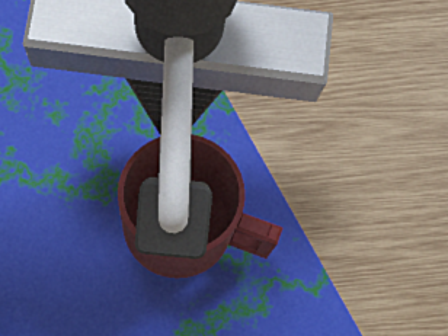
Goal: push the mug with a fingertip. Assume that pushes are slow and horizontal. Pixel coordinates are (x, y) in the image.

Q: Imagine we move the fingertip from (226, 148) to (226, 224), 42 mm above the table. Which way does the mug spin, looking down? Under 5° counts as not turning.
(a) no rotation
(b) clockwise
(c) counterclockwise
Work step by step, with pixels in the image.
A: In the image, it goes mostly down.
The center of mass is at (187, 215).
The push's line passes right of the center of mass.
Pushing down, right of the center of mass, turns it clockwise.
Answer: b
